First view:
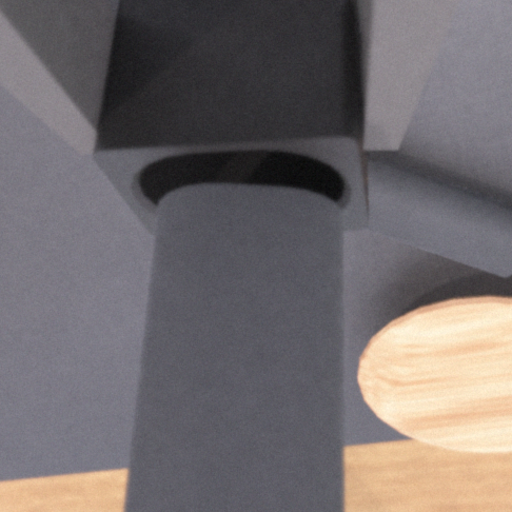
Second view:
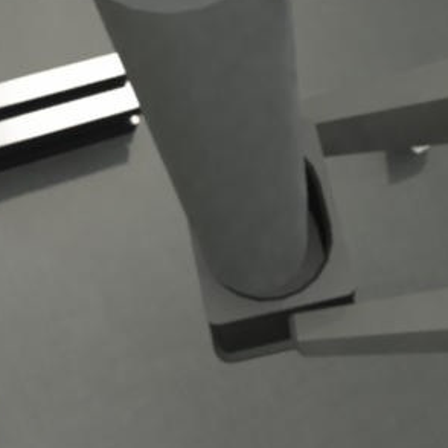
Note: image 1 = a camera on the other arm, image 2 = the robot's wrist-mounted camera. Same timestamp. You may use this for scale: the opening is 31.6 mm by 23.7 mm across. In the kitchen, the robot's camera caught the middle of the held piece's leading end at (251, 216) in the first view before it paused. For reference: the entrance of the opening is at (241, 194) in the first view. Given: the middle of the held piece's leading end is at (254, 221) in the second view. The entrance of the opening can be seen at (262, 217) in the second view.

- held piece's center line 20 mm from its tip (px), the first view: (244, 344)
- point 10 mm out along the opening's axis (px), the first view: (237, 254)
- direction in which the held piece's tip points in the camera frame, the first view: [0.02, -0.90, 0.44]
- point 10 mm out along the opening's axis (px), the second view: (259, 201)
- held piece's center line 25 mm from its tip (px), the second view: (244, 179)
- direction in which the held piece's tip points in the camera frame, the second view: [0.07, 0.41, 0.91]
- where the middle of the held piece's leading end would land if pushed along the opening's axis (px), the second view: (255, 225)
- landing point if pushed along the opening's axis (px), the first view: (252, 199)

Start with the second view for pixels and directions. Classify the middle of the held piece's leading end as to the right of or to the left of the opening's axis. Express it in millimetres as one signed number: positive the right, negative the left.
-1.6

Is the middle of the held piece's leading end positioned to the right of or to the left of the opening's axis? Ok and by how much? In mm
1.6 mm left

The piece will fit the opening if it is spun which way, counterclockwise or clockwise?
counterclockwise

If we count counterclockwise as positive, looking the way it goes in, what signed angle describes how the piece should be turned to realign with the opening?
14°

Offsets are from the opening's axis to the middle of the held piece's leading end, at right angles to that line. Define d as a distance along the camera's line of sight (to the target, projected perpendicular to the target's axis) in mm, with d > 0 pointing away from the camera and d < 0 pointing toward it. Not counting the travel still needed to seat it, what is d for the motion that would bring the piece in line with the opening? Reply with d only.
1.4

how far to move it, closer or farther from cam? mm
farther, 1.4 mm

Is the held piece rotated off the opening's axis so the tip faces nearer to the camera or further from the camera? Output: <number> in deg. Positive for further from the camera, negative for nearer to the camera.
0

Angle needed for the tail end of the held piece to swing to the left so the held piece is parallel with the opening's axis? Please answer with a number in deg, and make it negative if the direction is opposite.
-1
